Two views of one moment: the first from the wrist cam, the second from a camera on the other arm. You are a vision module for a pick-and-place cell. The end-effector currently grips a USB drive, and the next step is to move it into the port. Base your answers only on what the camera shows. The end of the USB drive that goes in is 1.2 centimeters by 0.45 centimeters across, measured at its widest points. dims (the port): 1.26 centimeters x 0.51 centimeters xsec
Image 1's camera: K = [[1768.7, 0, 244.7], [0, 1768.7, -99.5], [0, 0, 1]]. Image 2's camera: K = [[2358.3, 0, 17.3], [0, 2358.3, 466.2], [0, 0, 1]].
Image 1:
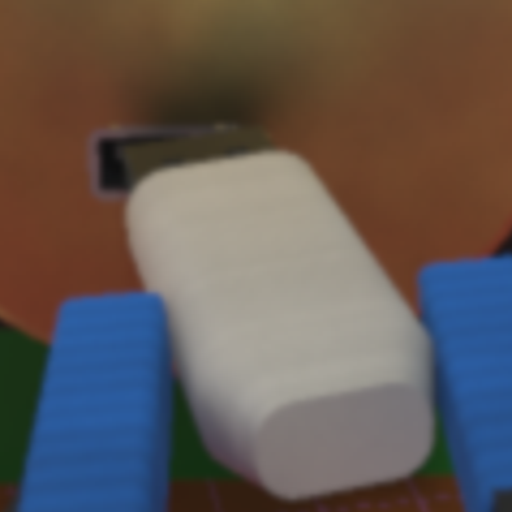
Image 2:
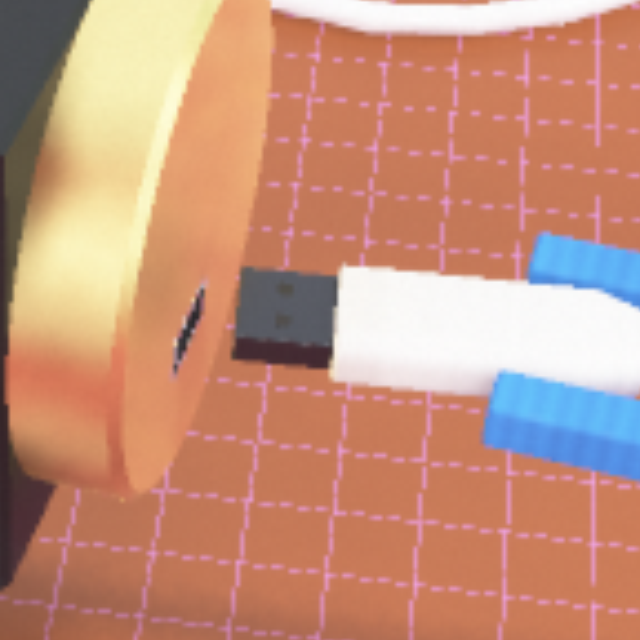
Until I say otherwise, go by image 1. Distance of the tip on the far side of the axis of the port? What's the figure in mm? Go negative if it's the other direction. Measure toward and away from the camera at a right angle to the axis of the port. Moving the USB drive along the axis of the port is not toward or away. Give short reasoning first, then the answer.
Image 1: tip at [195, 159], port at [169, 162]
Image 2: tip at [236, 312], port at [188, 328]
Let g be the gap along the axis, d the offset away from image 1's camera, and s the offset to the right in image 1
s ≈ 2.2 mm
In image 1 it looks -0.4 mm out along the axis: 0.33 g + 0.94 d - 0.02 s = -0.4
In image 2 it looks 5.2 mm out along the axis: 0.98 g + 0.11 d + 0.14 s = 5.2
Solving: g = 5.2 mm, d = -2.2 mm
Answer: -2.2
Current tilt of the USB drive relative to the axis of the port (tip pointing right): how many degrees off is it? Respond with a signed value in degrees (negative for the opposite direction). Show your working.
Tip at [195, 159]
30 mm back along its center line: [273, 306]
If it were straight, that would be at [189, 304]
The difference has a component of 84.3 px right
At about 14.48 px/mm, that's 84.3 / 14.48 = 5.8 mm
Its back end leans asin(5.8 / 30) = 11° that way, so its tip points left
Answer: -11
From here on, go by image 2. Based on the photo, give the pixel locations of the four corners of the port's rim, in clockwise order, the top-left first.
[203, 281], [201, 312], [173, 377], [174, 346]
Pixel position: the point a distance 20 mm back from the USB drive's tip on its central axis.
[400, 329]
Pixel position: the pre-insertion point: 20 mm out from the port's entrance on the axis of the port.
[347, 364]
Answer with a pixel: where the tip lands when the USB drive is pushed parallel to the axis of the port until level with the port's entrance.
[195, 303]
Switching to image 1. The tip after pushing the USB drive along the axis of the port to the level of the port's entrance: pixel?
[196, 140]
